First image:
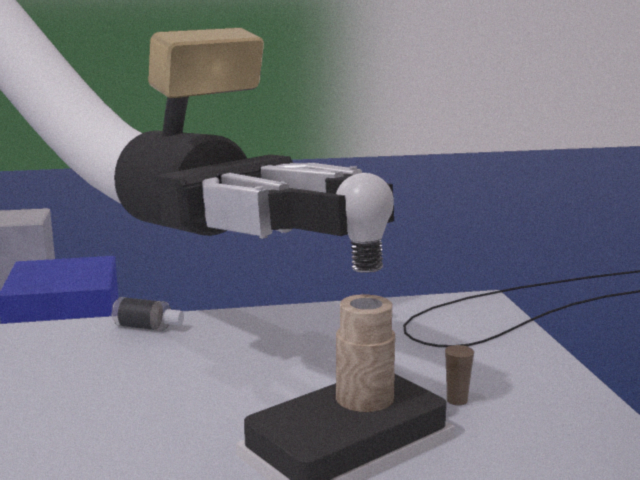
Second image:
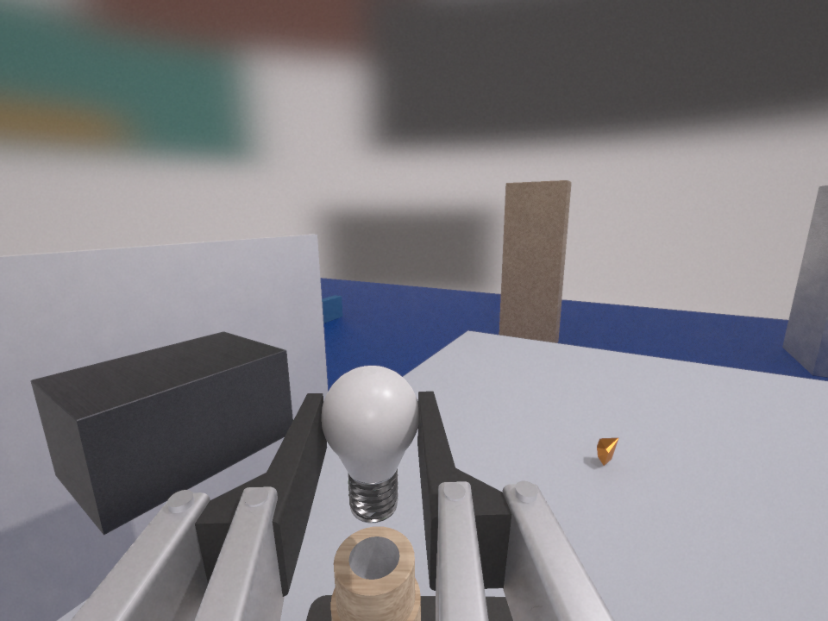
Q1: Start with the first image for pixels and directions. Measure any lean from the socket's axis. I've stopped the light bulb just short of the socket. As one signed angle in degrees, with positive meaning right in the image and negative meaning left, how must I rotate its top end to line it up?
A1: 4°
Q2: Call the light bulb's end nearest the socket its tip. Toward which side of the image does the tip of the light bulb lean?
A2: Right
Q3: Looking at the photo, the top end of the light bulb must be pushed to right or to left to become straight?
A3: right
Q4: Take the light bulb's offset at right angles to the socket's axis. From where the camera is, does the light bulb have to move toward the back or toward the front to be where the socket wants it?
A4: back
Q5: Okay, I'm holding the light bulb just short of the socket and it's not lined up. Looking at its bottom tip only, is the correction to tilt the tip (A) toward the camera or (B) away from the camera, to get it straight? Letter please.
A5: B
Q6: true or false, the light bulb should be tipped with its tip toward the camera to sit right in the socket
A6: false
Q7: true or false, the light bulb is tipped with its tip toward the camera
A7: true
